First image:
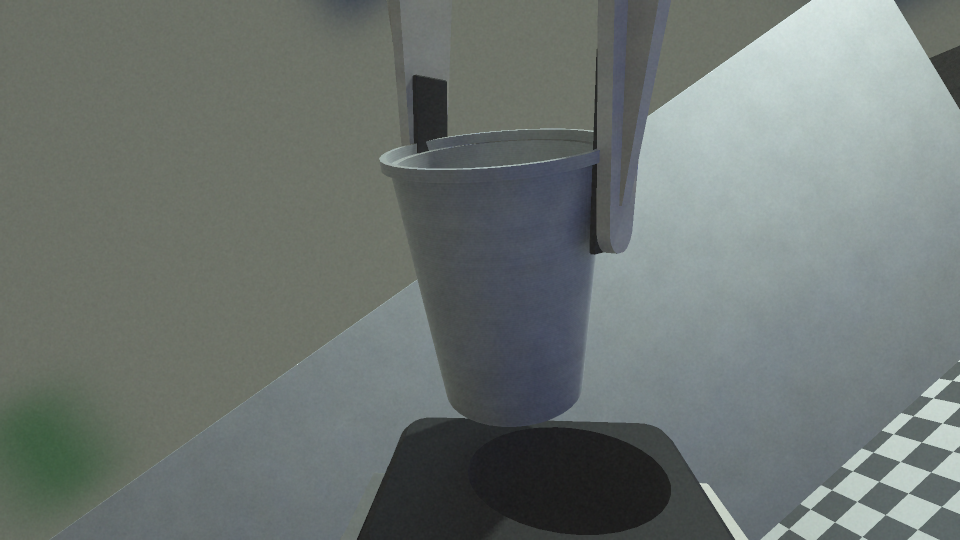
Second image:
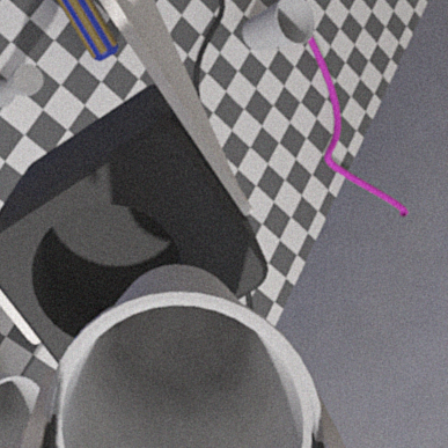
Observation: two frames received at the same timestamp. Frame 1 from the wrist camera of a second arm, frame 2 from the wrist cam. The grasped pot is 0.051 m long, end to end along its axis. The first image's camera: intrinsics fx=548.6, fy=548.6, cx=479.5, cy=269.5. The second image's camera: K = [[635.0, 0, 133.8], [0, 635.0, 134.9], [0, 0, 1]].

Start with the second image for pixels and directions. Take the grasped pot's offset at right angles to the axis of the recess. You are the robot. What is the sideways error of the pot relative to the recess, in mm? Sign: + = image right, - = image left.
+17.0 mm

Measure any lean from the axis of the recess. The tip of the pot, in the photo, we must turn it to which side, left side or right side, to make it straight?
left

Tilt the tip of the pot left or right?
Left

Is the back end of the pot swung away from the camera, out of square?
No

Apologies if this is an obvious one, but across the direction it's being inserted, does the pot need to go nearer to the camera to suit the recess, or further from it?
nearer

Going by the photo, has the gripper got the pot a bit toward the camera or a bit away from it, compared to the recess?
A bit away from the camera, 7.0 mm.
